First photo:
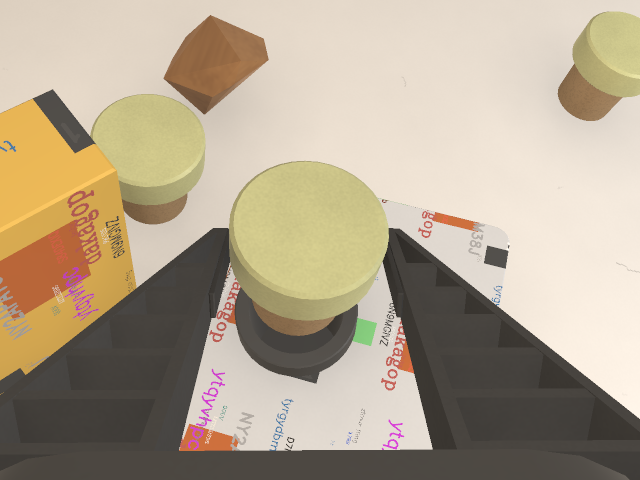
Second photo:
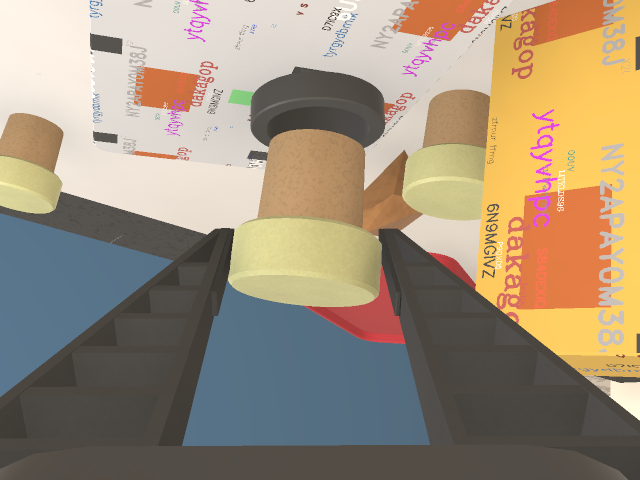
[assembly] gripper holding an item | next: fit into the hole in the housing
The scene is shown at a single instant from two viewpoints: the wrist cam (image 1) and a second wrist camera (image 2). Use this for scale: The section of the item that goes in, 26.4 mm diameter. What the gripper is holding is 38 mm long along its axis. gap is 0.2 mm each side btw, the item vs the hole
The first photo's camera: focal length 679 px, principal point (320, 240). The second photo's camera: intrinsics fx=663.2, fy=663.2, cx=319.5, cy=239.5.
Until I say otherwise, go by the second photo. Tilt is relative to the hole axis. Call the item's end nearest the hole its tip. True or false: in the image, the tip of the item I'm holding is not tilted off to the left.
True
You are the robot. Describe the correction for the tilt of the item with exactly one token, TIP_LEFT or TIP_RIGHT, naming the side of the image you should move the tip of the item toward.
TIP_LEFT
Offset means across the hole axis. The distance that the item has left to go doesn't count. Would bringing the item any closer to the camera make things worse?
No
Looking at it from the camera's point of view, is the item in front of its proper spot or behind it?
behind
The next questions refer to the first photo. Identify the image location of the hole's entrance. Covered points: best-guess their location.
(296, 308)
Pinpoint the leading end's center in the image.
(296, 293)
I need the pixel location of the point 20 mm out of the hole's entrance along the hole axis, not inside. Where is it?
(295, 276)
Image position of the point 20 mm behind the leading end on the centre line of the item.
(303, 259)
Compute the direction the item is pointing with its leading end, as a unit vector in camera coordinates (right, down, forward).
[-0.11, 0.49, 0.87]
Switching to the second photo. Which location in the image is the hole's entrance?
(317, 130)
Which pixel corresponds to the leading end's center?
(317, 150)
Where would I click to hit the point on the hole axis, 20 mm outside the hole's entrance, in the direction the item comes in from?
(318, 204)
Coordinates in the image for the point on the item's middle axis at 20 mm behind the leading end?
(309, 223)
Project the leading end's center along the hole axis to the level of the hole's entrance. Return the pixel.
(317, 134)
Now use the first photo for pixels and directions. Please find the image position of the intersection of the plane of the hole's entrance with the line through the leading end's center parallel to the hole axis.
(296, 300)
